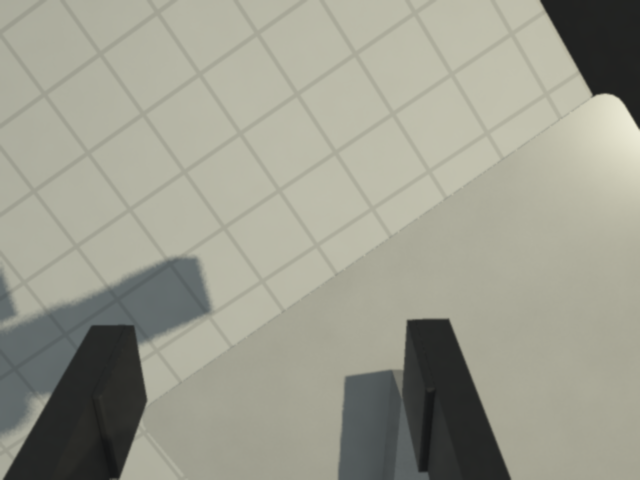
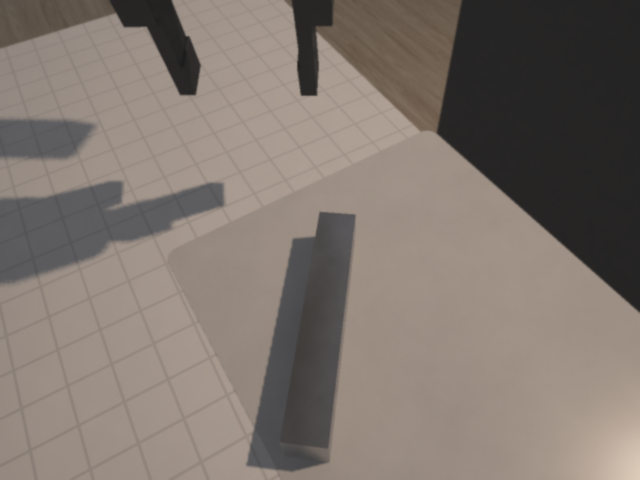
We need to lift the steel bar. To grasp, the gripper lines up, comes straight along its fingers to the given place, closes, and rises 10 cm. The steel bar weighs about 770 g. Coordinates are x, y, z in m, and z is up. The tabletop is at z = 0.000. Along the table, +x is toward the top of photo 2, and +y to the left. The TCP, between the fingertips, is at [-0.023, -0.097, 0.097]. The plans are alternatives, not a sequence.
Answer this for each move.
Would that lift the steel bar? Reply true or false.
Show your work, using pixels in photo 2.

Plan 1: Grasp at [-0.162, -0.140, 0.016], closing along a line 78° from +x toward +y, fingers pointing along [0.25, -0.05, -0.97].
Open fingertips: [272, 336] and [381, 356]
Their height above the table: 0.016 m
Way in: clear.
The fingers overlap it by 0.015 m from their tips.
Width at the pads: 0.026 m
Once gripped, the pads press on it head-on.
Weight: about 770 g
Center of mass: [324, 322]
The pads can hold that.
Answer: true

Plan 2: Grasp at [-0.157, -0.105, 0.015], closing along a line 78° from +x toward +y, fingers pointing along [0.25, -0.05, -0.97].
Open fingertips: [214, 330] and [319, 349]
Their height above the table: 0.015 m
Way in: a finger hits the steel bar at [314, 365].
Answer: false
